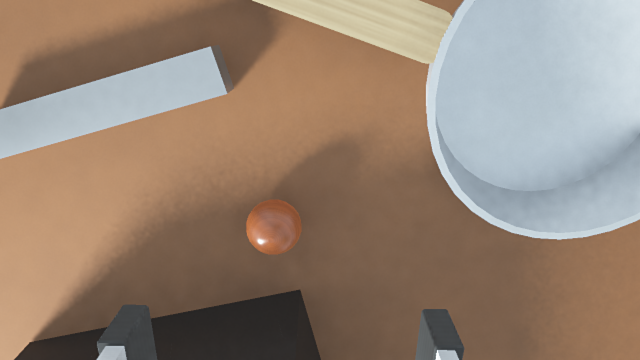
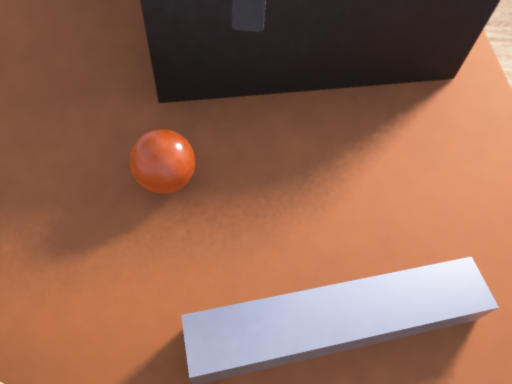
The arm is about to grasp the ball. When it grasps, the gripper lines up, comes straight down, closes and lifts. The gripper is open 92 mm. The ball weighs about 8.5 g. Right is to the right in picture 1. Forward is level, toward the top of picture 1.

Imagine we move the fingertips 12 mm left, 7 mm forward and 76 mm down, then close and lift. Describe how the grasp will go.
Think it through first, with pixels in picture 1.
Open fingertips: (184, 219) and (362, 222)
Their height above the table: 25 mm
Way in: clear.
The fingers overlap it by 5 mm from their tips.
They meet a corner or a slope.
That's too steep for friction to hold.
Answer: It slips out of the fingers as they lift.
